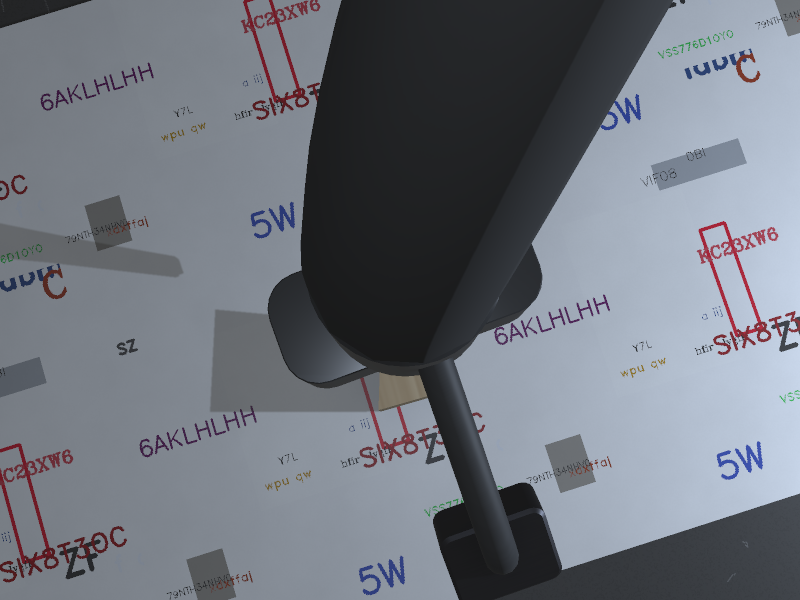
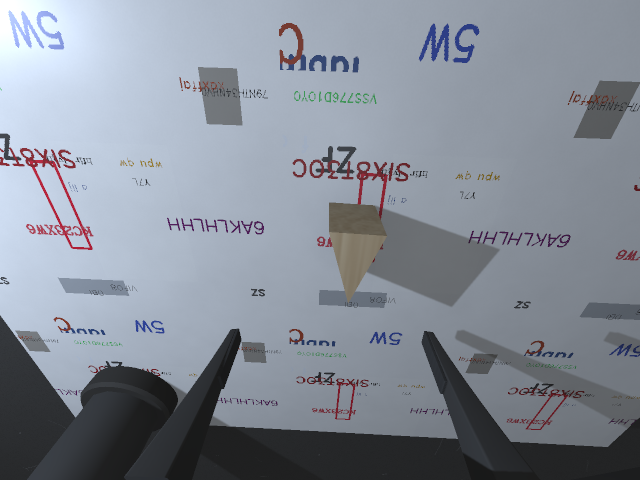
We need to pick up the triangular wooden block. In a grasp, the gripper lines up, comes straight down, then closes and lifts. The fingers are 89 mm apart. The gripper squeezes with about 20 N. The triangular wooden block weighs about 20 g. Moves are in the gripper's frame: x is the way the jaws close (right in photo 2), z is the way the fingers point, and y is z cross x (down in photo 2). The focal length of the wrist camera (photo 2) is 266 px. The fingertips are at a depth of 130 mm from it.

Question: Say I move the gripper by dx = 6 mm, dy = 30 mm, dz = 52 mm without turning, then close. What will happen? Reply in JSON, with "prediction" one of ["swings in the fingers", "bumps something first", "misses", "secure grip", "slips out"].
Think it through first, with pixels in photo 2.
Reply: Open fingertips: (276, 307) and (401, 308)
Their height above the table: 25 mm
Way in: clear.
Between the pads: nothing. They close 17 mm to the side of it.
Answer: {"prediction": "misses"}
